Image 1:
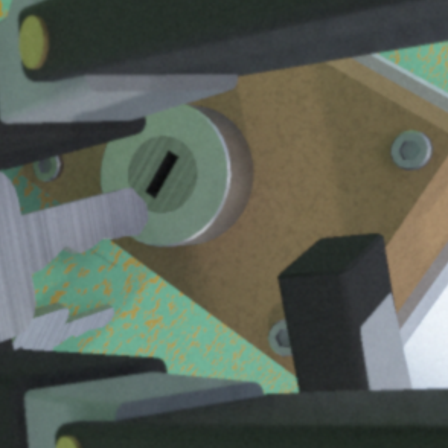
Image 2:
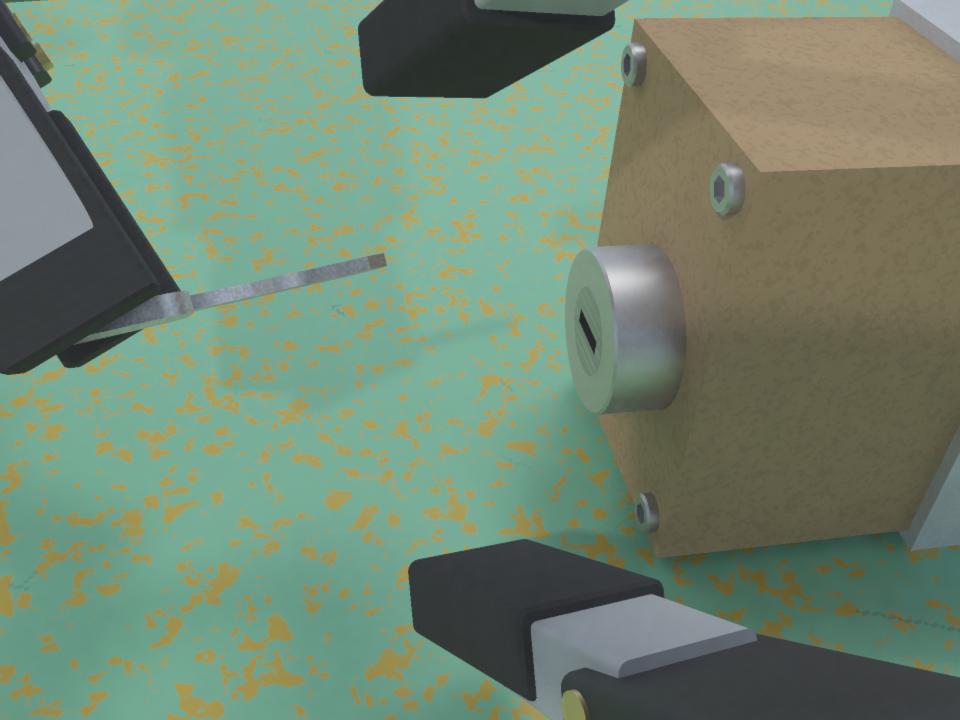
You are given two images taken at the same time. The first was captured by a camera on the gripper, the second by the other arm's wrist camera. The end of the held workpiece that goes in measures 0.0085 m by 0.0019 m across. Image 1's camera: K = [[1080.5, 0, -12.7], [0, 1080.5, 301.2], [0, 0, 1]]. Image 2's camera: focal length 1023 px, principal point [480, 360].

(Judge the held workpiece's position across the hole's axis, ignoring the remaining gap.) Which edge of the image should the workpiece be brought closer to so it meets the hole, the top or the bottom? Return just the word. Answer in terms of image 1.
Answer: top

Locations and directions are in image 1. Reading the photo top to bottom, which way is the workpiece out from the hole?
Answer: Toward the bottom

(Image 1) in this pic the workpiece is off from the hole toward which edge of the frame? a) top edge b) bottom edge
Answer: b

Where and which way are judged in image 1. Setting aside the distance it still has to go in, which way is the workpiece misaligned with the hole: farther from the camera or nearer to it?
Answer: Nearer

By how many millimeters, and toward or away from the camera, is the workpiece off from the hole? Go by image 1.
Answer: 13 mm toward the camera.

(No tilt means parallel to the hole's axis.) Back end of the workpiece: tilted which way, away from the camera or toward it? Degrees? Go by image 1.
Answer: Away from the camera, 9°

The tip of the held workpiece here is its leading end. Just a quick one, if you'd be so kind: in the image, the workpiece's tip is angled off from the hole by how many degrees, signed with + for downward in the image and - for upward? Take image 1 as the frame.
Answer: -9°

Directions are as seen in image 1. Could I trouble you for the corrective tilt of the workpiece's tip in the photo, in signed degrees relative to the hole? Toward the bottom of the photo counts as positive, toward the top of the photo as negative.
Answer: +9°

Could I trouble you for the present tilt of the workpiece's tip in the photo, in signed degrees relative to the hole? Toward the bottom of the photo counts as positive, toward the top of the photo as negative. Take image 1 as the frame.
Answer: -9°

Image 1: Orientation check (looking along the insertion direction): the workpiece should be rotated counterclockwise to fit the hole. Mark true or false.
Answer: False

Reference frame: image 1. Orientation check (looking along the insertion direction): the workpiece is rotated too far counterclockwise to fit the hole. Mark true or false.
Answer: True

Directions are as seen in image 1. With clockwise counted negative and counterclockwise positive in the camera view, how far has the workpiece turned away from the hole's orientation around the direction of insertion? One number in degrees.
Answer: +38°
